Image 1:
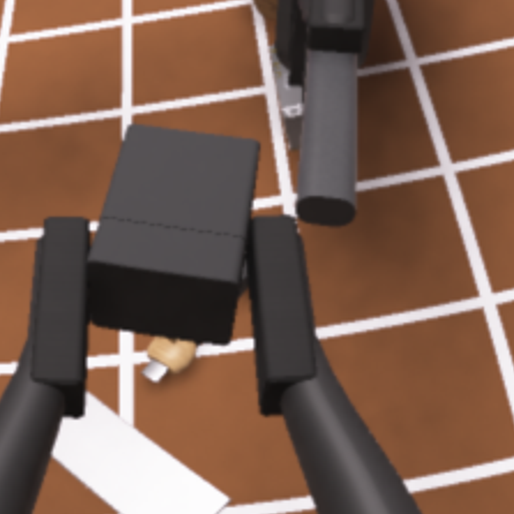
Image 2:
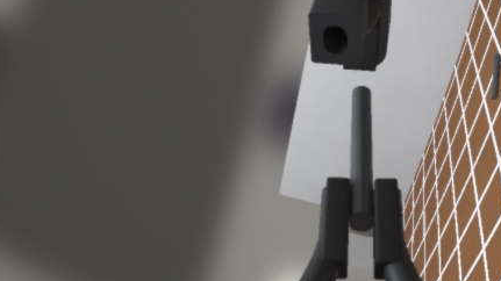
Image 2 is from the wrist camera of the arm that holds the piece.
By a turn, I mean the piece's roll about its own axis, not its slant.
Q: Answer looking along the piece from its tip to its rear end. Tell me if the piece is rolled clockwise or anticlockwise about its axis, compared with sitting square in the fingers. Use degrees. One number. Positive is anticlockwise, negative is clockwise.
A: -3
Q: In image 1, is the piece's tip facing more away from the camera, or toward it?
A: Toward
